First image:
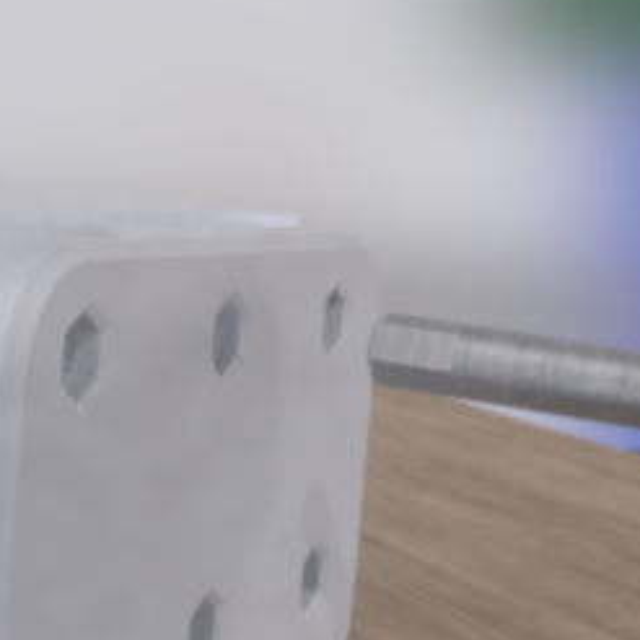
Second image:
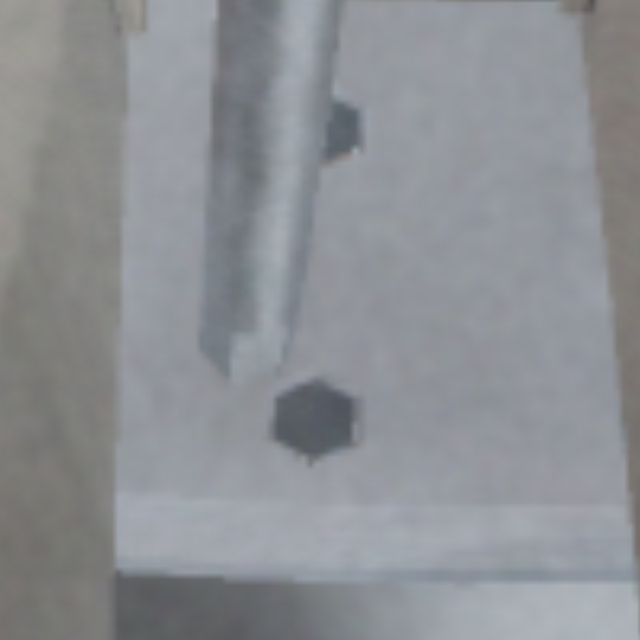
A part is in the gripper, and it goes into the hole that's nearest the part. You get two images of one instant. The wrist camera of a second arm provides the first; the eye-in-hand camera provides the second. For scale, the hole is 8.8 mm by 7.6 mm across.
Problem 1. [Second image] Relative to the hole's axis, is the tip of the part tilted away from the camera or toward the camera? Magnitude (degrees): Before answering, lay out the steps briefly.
If it were straight, the part would be seen about 26° from end-on
It's seen about 28° from end-on
Its rear end leans 28 - 26 = 2° away from the camera, so its tip points toward the camera
Answer: toward, 2°
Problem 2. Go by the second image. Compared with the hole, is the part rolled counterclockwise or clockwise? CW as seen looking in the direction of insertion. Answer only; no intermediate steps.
clockwise
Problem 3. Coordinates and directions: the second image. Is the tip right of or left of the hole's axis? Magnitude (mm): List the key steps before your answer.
Tip at [247, 346], hole at [315, 415]
Gap along the axis ≈ 14.9 mm
Pushed straight in, it lands at [246, 412]
Its miss has a component of 69.3 px left
Scale that way ≈ 10.9 px/mm
Offset = 69.3 / 10.9 = 6.4 mm
Answer: left, 6.4 mm
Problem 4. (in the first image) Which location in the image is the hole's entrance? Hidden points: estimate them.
[231, 336]
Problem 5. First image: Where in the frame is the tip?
[379, 347]
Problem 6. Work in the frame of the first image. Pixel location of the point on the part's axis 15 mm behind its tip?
[506, 368]
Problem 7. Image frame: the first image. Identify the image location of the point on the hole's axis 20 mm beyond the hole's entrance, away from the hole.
[404, 357]
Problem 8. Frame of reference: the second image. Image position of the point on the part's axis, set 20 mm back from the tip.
[258, 230]
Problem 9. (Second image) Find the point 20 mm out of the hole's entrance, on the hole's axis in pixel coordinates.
[323, 323]
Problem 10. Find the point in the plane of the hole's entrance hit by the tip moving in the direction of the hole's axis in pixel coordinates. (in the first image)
[254, 332]
